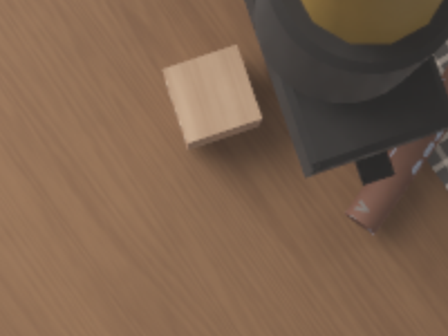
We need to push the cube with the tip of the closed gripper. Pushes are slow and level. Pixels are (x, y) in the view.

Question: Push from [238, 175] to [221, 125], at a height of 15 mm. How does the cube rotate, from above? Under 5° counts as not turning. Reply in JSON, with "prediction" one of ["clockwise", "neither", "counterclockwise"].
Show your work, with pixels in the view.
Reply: In the view, it goes mostly up.
The center of mass is at [211, 98].
The push's line passes through the center of mass.
Pushing up, through the center of mass, slides it with almost no turn.
Answer: {"prediction": "neither"}
